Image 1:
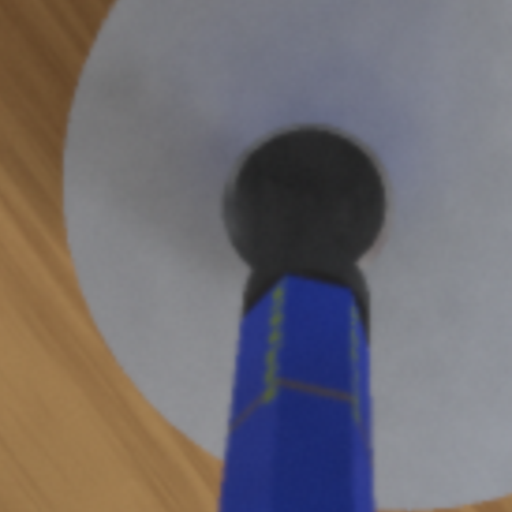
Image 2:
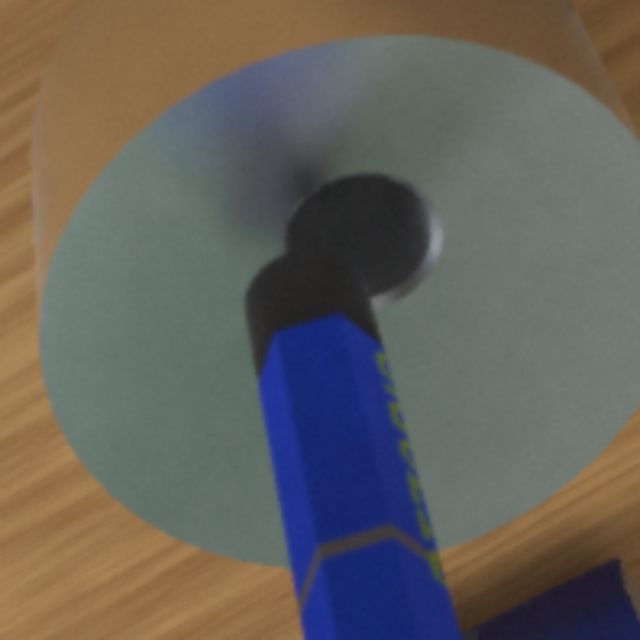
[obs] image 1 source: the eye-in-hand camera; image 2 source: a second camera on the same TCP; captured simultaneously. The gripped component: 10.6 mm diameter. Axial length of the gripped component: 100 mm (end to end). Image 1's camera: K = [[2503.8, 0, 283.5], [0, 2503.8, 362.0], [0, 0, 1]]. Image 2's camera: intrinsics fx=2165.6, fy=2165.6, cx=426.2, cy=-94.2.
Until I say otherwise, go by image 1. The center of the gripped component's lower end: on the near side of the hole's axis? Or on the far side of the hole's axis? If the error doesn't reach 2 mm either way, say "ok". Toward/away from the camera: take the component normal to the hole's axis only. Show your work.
Image 1: leading end at (306, 297), hole at (308, 207)
Image 2: leading end at (304, 293), hole at (360, 243)
Let g be the gap along the axis, d the offset away from image 1's camera, and s the offset to the right in image 1
s ≈ 0.1 mm
In image 1 it looks 7.6 mm out along the axis: 0.27 g + 0.96 d = 7.6
In image 2 it looks 2.8 mm out along the axis: 0.59 g - 0.25 d + 0.77 s = 2.8
Solving: g = 7.1 mm, d = 5.9 mm
Final answer: far side
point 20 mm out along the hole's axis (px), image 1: (305, 275)
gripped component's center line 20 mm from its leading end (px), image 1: (303, 377)
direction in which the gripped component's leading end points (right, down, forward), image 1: [0.02, -0.33, 0.94]
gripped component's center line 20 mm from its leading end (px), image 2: (338, 446)
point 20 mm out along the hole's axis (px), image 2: (398, 385)
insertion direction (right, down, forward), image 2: [-0.18, -0.44, 0.88]
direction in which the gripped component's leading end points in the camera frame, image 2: [-0.18, -0.44, 0.88]
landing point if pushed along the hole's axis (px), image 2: (294, 245)
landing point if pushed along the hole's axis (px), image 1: (307, 272)
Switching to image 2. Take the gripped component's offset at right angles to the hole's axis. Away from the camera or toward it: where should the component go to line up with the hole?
Away from it
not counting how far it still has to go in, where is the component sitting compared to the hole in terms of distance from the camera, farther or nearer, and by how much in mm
nearer, 1.6 mm
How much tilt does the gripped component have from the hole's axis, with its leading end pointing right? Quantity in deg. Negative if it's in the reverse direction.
0
